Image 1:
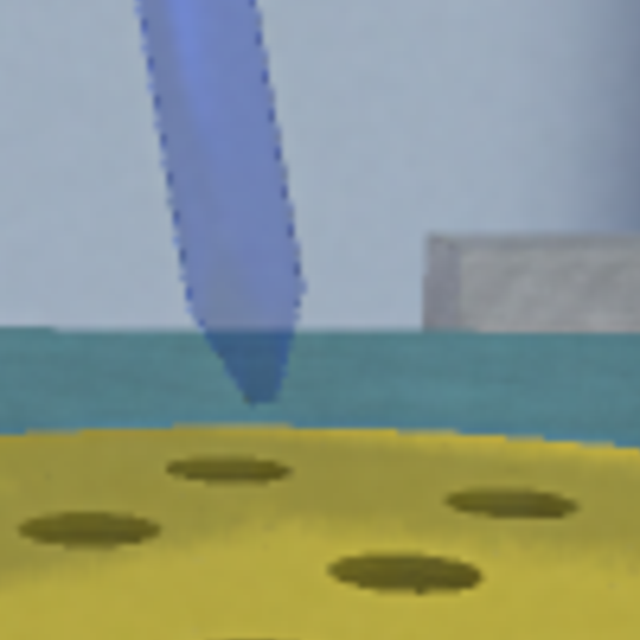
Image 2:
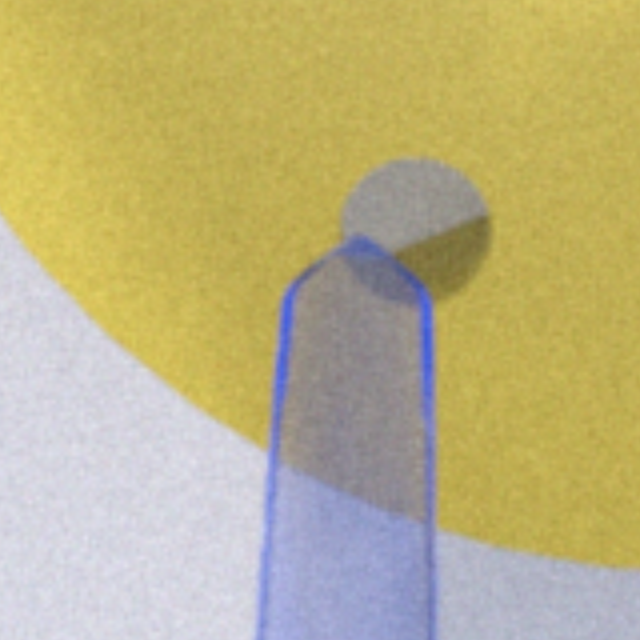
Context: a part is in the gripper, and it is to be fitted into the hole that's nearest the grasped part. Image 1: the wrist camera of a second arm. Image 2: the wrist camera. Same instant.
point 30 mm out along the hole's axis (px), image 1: (235, 223)
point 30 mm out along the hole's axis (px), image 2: (414, 308)
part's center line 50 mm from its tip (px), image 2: (348, 553)
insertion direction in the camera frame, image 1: [-0.02, 0.97, 0.26]
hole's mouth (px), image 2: (415, 232)
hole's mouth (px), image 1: (228, 469)
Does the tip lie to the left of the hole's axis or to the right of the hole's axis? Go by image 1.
right
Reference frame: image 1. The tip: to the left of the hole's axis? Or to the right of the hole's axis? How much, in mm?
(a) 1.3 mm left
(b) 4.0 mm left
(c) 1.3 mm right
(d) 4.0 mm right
d
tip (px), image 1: (263, 403)
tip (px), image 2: (358, 251)
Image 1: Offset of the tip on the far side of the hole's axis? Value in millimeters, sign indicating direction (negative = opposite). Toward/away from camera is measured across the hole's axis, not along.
3.9
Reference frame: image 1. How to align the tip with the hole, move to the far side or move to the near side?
near side
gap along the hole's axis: 7.7 mm
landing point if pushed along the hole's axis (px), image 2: (360, 233)
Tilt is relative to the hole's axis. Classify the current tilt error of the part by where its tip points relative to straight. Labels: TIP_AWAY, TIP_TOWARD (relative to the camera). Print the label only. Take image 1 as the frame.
TIP_TOWARD
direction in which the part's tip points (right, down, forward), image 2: [0.02, -0.56, 0.83]
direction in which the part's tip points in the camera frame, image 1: [0.17, 0.98, 0.05]
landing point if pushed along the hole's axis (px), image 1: (261, 464)
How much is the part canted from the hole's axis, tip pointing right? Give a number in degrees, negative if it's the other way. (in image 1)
11
